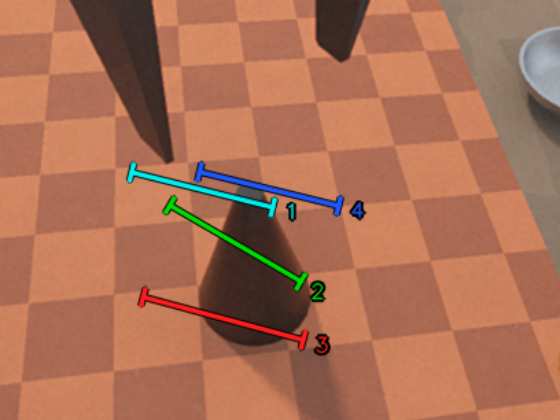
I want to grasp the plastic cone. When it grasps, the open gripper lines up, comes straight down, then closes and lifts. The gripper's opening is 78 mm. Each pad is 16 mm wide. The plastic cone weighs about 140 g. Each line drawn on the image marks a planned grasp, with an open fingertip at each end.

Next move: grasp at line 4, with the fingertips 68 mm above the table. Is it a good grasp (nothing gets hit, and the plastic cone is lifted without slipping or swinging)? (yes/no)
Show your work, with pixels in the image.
Open fingertips: (199, 171) and (338, 205)
Way in: clear.
Between the pads: nothing. They close 6 mm to the side of it.
Answer: no
